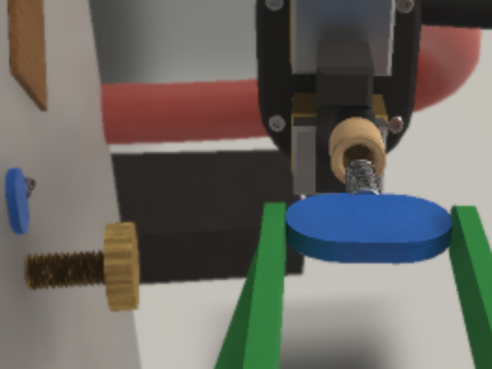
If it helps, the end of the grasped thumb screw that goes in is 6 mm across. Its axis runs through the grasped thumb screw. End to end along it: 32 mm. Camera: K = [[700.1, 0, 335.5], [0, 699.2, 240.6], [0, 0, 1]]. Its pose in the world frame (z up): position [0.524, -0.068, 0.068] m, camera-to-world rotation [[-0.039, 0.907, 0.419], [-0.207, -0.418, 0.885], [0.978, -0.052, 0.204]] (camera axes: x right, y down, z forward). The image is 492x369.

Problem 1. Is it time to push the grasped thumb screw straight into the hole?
Yes. It's lined up and straight, so guide it straight in.
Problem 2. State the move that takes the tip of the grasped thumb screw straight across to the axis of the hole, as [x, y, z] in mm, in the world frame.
[0.0, 0.0, 0.0]
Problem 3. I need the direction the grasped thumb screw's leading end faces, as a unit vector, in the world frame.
[-0.03, 0.98, 0.18]
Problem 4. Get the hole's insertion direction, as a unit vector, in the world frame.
[-0.03, 0.98, 0.18]
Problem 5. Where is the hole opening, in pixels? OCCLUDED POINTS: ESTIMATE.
(358, 161)
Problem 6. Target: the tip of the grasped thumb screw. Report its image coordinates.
(360, 173)
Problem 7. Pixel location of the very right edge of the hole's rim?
(374, 158)
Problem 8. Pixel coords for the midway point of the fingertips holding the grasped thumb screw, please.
(368, 217)
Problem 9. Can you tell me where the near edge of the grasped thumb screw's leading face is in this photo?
(358, 159)
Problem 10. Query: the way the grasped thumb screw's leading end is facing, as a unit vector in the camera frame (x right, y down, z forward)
[-0.02, -0.45, 0.89]
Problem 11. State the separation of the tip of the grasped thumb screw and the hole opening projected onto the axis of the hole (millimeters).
6.7
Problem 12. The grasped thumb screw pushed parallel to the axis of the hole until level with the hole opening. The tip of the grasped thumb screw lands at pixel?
(358, 161)
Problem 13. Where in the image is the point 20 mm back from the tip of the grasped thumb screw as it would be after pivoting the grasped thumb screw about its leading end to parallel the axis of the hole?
(367, 219)
